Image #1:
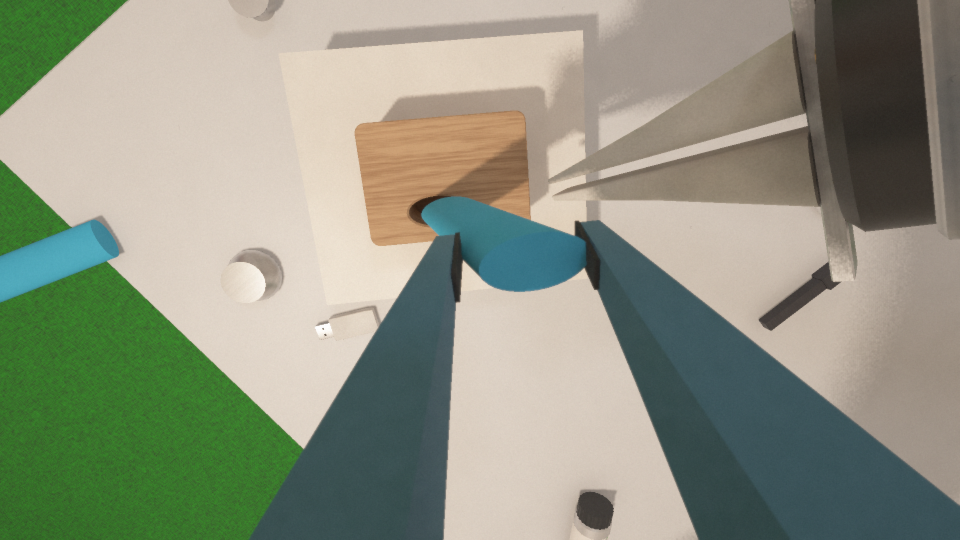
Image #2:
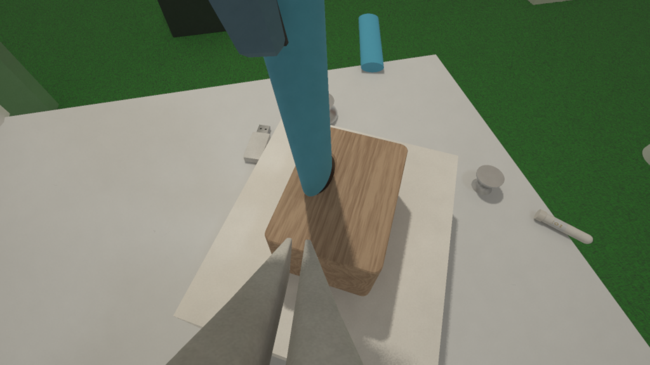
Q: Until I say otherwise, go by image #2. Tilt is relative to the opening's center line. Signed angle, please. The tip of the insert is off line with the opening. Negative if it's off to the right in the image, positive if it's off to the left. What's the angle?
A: -3°

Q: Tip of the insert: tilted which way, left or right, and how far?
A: 3° to the right

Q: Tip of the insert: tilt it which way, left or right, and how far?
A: 3° to the left

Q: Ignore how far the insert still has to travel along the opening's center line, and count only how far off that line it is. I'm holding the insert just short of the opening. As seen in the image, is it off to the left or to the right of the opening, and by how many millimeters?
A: To the left, 2 mm

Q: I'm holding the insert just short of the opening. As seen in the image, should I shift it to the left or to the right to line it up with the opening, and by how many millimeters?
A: To the right, 2 mm

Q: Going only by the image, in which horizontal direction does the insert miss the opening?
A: Leftward

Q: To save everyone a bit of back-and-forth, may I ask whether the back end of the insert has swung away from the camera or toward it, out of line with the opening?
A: Toward

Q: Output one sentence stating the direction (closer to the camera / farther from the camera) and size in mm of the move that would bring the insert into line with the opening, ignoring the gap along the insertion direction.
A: Move it 6 mm farther from the camera.

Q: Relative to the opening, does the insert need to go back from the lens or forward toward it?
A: Back from the lens, 6 mm.
